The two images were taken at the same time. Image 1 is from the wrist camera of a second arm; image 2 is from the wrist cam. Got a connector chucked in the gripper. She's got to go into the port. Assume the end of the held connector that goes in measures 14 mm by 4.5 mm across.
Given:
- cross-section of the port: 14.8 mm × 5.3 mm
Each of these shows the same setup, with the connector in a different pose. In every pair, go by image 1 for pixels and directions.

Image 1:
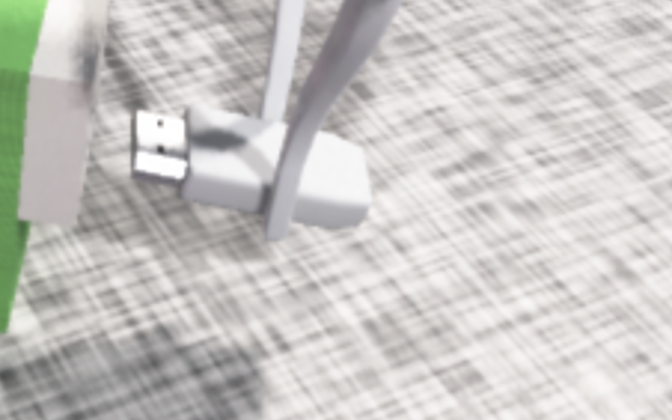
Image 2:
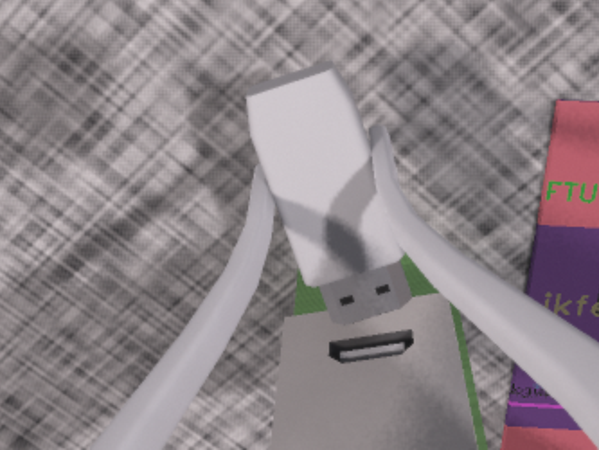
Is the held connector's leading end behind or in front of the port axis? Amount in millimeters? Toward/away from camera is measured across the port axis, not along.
in front, 1 mm

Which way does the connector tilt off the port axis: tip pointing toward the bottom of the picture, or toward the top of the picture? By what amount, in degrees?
up, 3°

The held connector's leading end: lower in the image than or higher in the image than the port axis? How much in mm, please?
lower, 1 mm

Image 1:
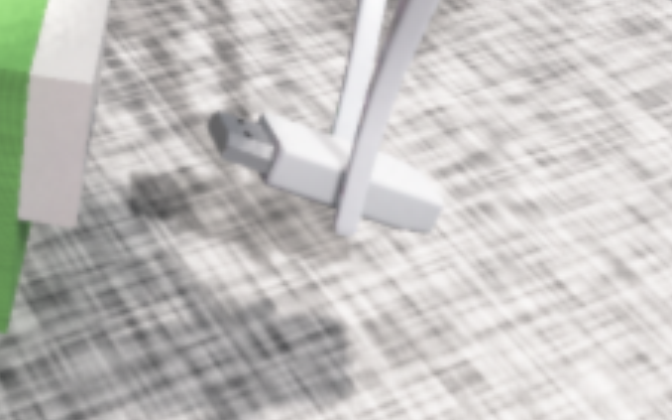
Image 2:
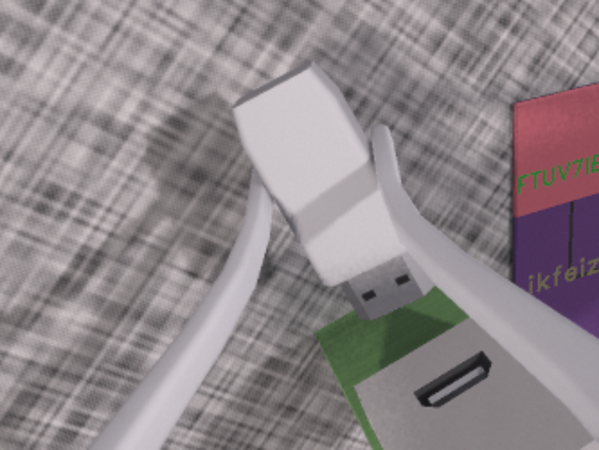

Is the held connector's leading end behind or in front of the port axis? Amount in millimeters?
behind, 4 mm

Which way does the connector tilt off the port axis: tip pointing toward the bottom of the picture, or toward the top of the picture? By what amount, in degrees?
up, 10°

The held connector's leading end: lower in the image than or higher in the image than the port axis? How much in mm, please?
higher, 3 mm

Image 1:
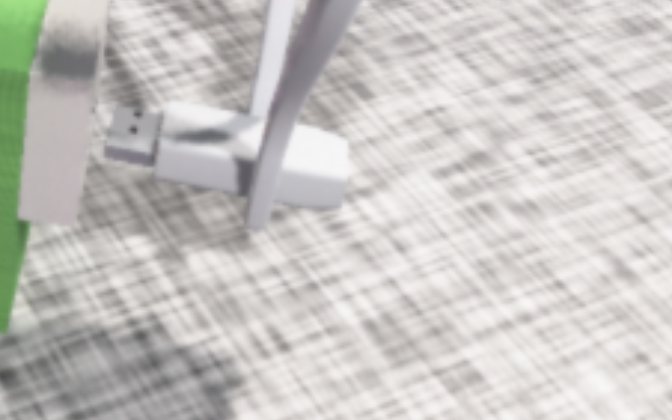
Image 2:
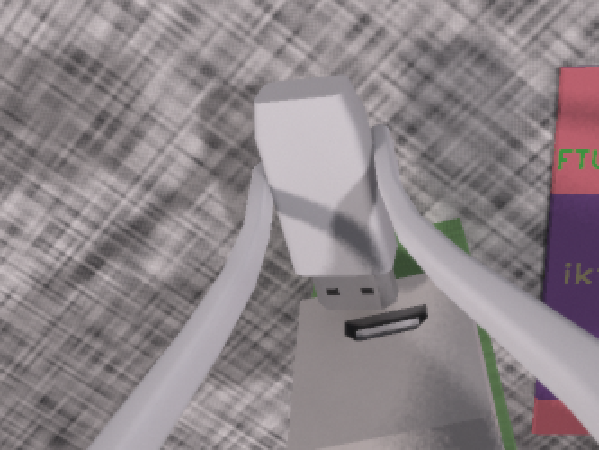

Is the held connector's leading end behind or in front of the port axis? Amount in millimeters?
behind, 5 mm

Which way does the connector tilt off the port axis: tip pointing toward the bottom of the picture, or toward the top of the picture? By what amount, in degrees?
up, 2°

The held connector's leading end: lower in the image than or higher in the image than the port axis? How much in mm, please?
0 mm

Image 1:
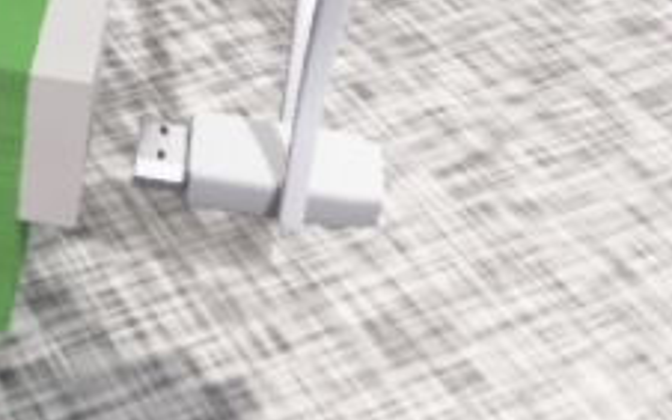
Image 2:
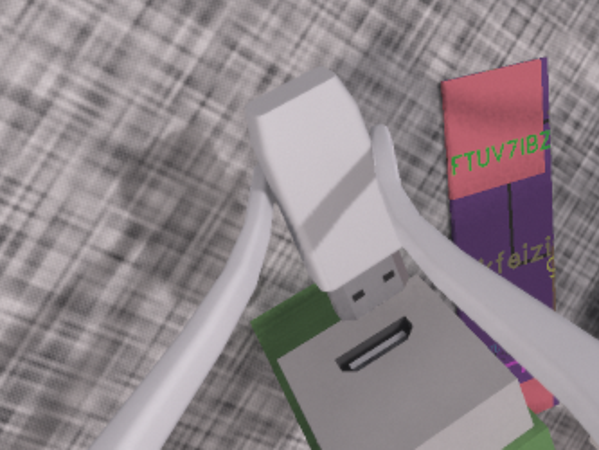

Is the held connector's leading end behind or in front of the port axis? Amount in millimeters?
in front, 2 mm

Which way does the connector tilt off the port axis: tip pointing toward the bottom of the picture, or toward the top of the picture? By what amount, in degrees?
0°

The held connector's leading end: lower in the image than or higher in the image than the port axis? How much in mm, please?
lower, 2 mm

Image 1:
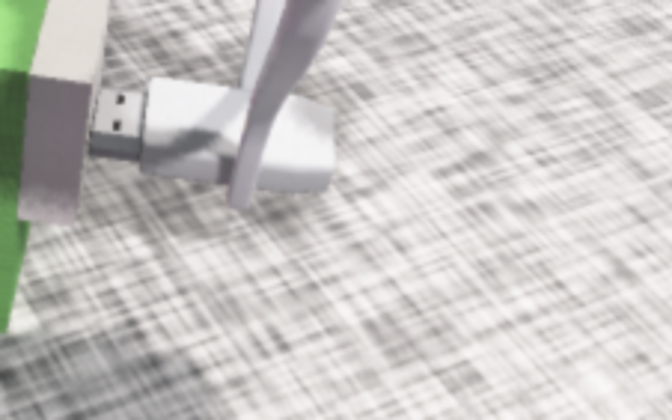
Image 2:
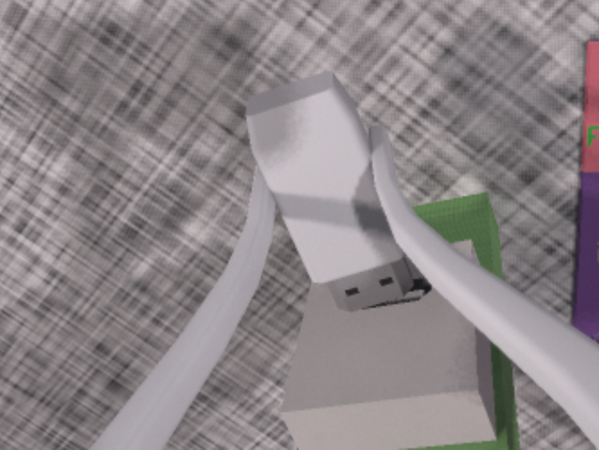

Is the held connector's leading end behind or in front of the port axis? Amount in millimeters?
behind, 2 mm

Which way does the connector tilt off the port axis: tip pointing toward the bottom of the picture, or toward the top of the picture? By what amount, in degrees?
down, 1°

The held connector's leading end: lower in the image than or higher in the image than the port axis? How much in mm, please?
higher, 2 mm
